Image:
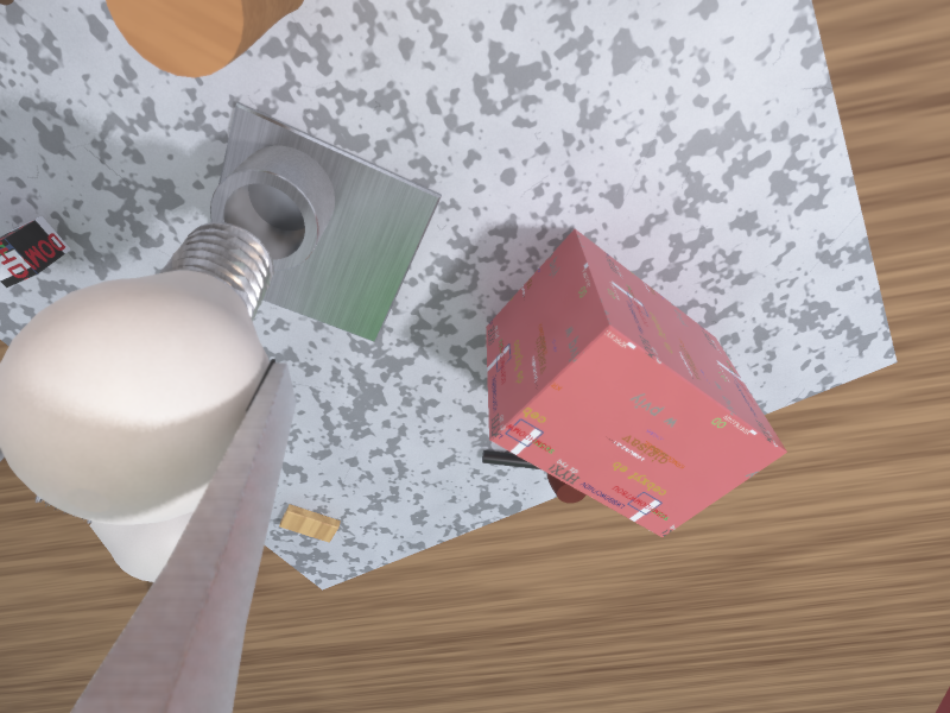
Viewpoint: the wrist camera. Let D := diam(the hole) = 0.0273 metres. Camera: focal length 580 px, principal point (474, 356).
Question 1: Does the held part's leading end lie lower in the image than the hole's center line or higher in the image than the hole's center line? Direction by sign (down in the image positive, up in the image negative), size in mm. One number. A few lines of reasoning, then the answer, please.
Leading end at (230, 259), hole at (264, 223)
Gap along the axis ≈ 32.0 mm
Pushed straight in, it lands at (263, 218)
Its miss has a component of 4.9 px up in the image
Scale that way ≈ 2.87 px/mm
Offset = 4.9 / 2.87 = 1.7 mm
So: -1.7
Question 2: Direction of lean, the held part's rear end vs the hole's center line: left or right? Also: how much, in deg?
0 degrees
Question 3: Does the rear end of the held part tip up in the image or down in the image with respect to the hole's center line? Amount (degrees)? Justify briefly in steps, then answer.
Leading end at (230, 259)
50 mm back along its center line: (162, 375)
If it were straight, that would be at (153, 356)
The difference has a component of 21.5 px down in the image
At about 3.83 px/mm, that's 21.5 / 3.83 = 5.6 mm
Its rear end leans asin(5.6 / 50) = 6° that way, so its leading end points up in the image
So: Down, 6 degrees
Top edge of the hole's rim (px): (256, 183)
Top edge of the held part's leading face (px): (218, 223)
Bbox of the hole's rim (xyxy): [223, 183, 304, 259]
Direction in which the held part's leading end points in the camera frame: [0.00, -0.66, 0.75]
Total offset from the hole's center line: 1.7 mm
